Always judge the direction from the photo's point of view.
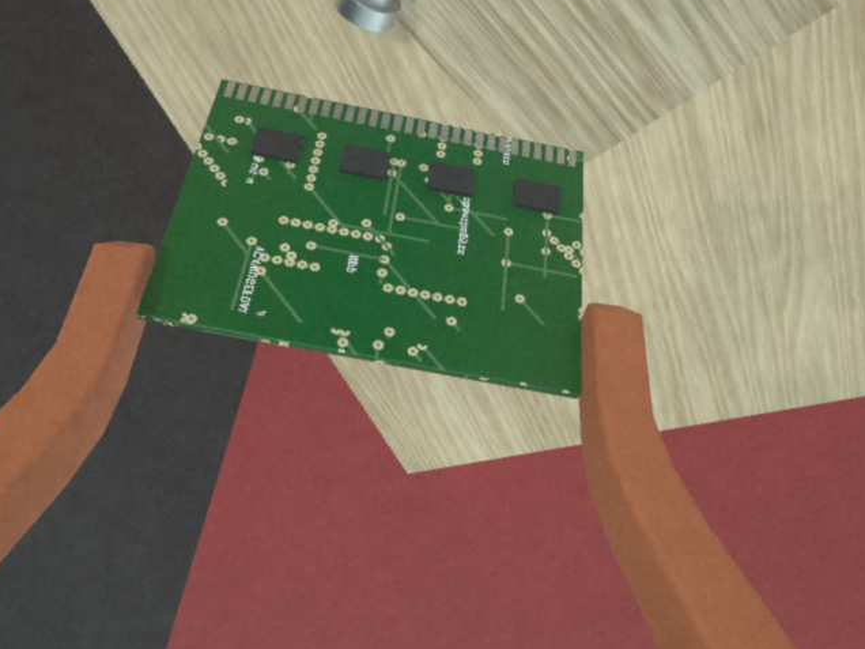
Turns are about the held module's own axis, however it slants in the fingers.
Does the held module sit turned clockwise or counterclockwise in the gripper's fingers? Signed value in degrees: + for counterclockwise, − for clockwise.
-2

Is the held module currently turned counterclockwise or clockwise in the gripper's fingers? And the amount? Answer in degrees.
clockwise, 2 degrees

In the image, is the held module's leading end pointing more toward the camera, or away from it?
away
